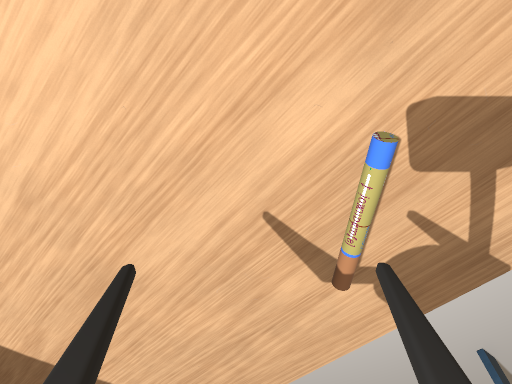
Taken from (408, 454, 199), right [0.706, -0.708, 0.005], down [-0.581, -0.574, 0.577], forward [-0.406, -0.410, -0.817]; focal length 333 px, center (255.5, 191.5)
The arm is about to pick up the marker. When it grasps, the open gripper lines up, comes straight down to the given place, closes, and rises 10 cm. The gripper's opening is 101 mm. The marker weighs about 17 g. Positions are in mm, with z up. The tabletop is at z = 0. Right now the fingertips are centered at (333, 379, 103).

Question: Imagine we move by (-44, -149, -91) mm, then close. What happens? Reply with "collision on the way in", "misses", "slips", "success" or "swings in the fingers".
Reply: misses

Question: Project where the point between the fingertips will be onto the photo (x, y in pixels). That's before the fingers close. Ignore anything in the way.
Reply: (340, 294)

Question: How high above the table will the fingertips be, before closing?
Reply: 12 mm

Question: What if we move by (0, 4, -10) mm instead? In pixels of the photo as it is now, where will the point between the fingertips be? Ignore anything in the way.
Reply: (249, 246)

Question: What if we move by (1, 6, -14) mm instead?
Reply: (247, 237)

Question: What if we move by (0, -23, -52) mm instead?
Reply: (284, 218)

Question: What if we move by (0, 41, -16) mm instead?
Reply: (184, 189)
